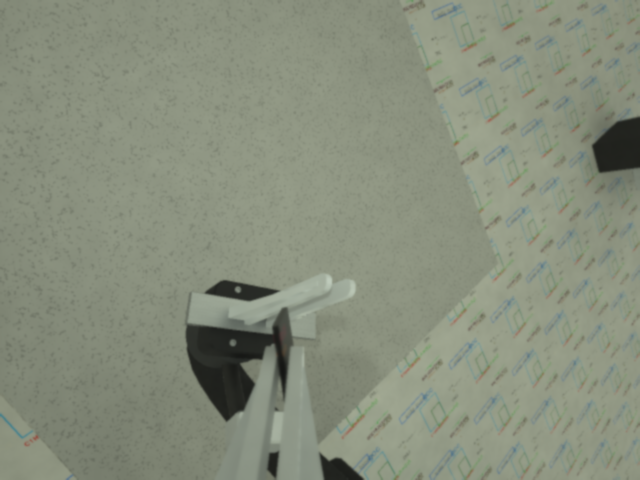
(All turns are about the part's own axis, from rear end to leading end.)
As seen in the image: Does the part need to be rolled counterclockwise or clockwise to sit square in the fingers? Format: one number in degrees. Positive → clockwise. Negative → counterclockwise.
9

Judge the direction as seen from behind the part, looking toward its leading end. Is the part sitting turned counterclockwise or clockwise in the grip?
counterclockwise

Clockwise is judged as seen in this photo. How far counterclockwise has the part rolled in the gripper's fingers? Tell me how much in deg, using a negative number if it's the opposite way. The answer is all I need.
9

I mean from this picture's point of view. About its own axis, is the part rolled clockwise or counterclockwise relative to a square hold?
counterclockwise
